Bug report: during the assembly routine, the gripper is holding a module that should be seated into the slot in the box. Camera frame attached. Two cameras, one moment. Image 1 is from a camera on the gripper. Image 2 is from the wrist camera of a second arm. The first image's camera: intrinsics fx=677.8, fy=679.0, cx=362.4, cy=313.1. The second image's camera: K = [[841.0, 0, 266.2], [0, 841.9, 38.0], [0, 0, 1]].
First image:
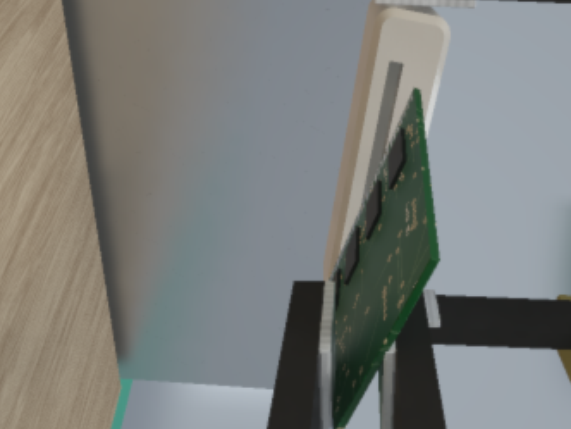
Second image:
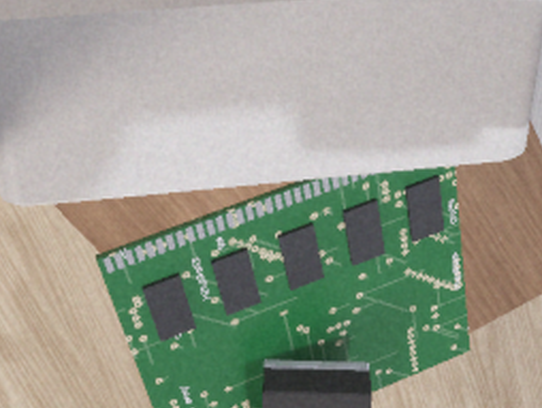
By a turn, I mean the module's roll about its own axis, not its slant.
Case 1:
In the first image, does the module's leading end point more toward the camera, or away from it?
Away

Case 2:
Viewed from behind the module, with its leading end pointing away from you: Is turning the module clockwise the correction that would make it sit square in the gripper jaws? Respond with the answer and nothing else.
No

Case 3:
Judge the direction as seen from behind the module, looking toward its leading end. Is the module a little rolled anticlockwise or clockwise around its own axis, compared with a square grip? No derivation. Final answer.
Clockwise

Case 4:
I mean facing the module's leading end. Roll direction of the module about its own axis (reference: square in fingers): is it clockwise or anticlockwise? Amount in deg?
Anticlockwise, 20°
